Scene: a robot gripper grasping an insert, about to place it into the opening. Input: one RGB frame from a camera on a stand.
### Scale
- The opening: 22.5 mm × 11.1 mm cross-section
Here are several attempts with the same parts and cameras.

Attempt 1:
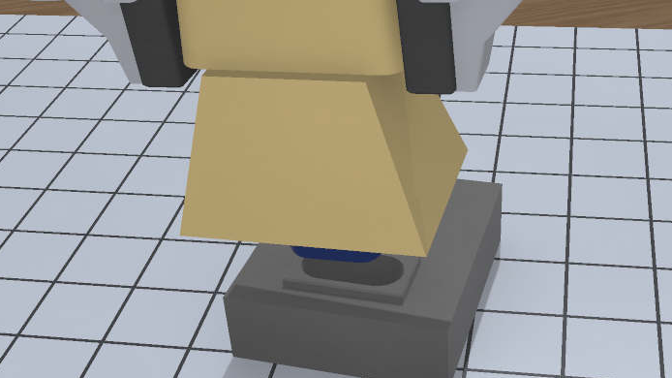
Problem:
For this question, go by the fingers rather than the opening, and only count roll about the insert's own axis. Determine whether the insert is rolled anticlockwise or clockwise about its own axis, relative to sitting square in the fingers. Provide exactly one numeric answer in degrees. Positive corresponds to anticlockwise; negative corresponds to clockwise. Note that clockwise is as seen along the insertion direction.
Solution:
0
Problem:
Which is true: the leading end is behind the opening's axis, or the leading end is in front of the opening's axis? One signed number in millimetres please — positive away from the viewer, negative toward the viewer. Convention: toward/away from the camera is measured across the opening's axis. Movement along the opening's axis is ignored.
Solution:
-7.5
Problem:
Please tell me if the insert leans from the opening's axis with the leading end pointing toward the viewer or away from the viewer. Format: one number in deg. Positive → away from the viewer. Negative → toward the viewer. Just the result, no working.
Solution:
3
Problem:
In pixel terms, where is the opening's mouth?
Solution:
[352, 266]
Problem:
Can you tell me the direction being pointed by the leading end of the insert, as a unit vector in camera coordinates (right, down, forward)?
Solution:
[0.12, 0.76, 0.64]

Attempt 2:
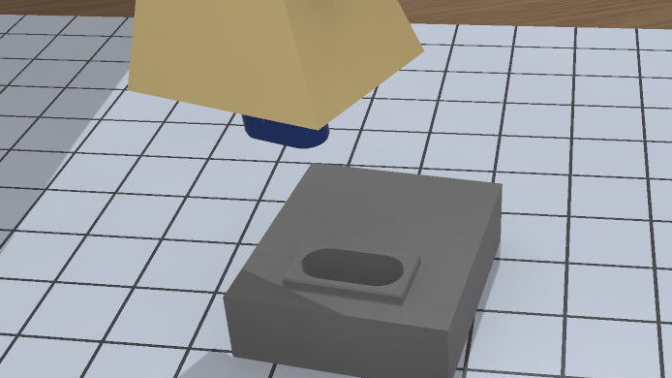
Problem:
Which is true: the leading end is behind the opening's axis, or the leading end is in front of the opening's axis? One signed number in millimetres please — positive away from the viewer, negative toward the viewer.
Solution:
7.8
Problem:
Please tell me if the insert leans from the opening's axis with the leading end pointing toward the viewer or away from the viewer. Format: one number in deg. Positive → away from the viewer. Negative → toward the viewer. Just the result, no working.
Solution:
-2
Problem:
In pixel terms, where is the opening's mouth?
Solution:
[352, 266]
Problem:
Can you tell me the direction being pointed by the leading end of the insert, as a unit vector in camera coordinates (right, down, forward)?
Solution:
[0.13, 0.81, 0.58]

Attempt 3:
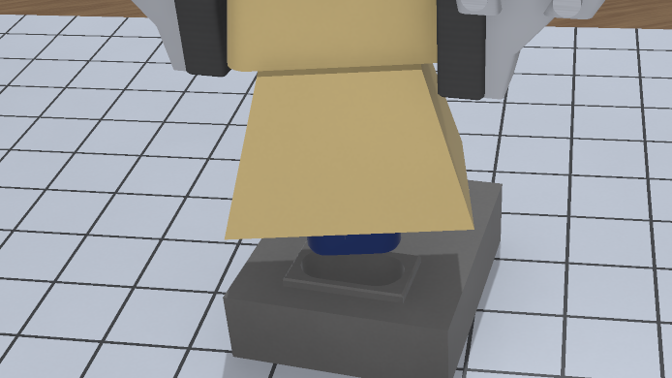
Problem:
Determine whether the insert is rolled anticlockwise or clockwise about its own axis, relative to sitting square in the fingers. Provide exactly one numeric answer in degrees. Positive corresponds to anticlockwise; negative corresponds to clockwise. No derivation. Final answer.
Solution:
17
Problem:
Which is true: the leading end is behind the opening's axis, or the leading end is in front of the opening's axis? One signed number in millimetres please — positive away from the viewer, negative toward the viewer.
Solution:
1.9
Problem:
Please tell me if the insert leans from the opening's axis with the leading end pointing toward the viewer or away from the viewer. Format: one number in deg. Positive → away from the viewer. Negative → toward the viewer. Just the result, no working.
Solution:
0
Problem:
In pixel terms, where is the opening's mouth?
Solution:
[352, 266]
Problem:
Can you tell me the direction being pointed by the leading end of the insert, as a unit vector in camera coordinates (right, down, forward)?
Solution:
[0.05, 0.80, 0.60]

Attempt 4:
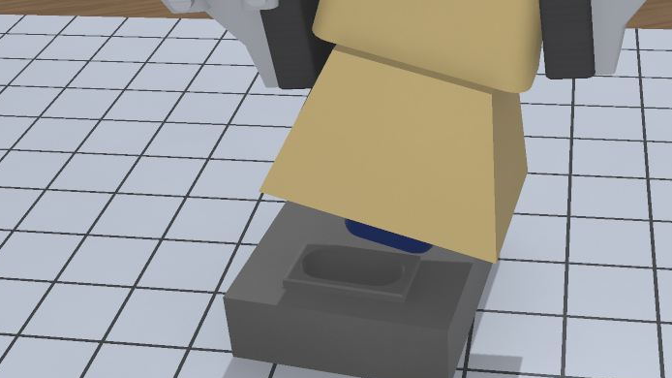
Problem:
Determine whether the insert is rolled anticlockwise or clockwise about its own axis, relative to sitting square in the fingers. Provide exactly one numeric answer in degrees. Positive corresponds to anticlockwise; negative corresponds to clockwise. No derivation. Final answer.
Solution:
0
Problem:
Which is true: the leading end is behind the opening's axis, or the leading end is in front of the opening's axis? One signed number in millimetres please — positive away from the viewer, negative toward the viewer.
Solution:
2.5
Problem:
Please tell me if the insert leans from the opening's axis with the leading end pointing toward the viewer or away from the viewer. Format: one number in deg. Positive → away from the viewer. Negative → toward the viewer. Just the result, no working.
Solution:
4
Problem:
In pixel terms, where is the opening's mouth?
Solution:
[352, 266]
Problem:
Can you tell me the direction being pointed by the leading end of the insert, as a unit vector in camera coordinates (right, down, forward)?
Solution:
[-0.15, 0.75, 0.65]

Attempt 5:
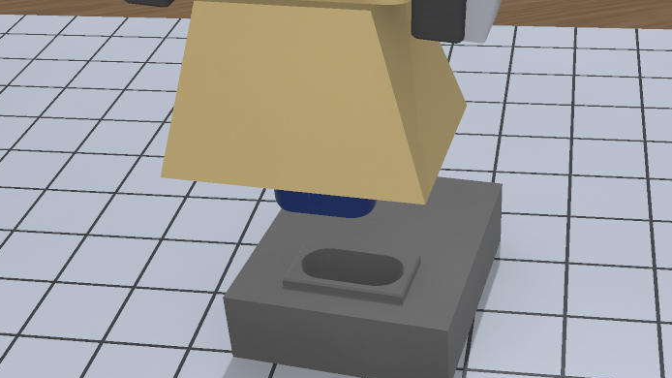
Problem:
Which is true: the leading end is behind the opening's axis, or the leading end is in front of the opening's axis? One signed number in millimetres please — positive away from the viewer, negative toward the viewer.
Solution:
-11.3
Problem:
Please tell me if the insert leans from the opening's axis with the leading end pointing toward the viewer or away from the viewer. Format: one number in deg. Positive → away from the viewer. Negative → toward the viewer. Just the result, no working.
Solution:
1
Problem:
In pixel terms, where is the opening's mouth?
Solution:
[352, 266]
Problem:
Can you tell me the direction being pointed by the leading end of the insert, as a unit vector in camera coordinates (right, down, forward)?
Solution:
[0.06, 0.78, 0.62]

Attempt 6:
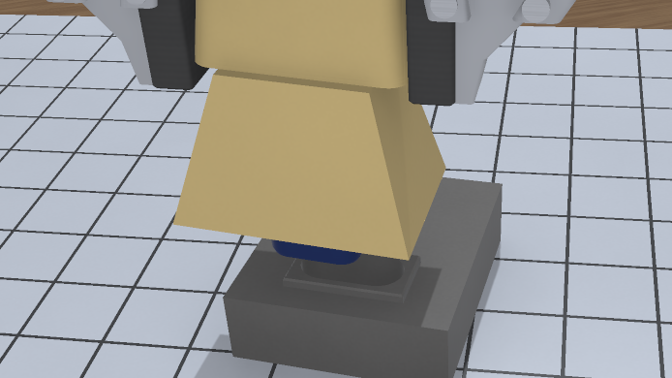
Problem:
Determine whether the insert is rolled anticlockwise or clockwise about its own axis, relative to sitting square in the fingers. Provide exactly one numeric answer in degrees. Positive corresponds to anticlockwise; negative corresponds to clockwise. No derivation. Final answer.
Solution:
-2
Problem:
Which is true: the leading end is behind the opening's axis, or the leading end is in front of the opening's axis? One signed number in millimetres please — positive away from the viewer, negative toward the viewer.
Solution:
2.8
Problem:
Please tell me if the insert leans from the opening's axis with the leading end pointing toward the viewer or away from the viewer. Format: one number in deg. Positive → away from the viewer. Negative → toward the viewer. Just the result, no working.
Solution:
1
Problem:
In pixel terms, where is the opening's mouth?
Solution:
[352, 266]
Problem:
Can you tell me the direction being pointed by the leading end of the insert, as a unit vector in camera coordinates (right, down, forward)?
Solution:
[0.01, 0.79, 0.61]

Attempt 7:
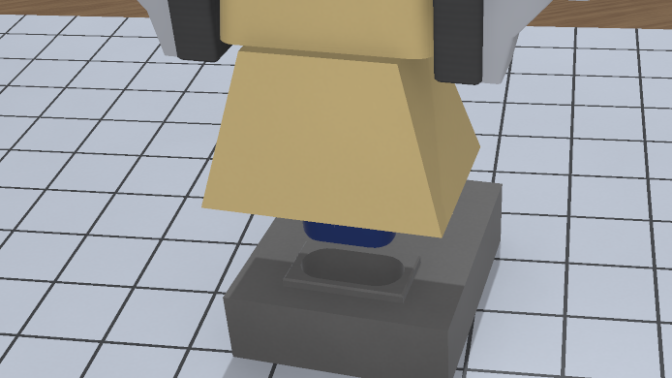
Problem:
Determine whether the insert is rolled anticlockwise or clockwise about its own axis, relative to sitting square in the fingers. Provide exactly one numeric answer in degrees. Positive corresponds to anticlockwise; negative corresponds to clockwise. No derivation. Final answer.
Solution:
0
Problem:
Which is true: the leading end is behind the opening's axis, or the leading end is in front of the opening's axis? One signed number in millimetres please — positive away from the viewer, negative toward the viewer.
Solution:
0.0
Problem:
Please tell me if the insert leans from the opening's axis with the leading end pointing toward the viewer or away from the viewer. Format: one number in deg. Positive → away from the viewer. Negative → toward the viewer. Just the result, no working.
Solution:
0
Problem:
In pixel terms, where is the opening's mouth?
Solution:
[352, 266]
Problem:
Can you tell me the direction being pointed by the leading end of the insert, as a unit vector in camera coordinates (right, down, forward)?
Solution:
[0.05, 0.80, 0.60]

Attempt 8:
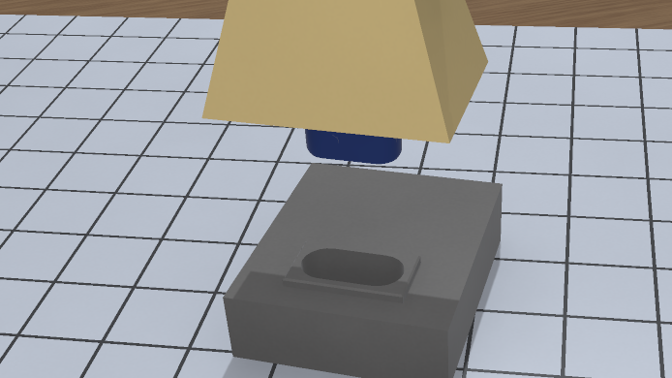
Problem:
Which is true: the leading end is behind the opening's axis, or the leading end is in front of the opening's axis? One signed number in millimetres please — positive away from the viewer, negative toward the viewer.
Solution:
5.4
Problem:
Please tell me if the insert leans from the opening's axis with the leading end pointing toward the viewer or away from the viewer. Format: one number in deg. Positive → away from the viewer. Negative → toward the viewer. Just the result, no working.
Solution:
0
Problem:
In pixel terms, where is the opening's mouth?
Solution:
[352, 266]
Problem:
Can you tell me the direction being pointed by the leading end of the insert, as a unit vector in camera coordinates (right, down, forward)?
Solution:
[0.05, 0.80, 0.60]
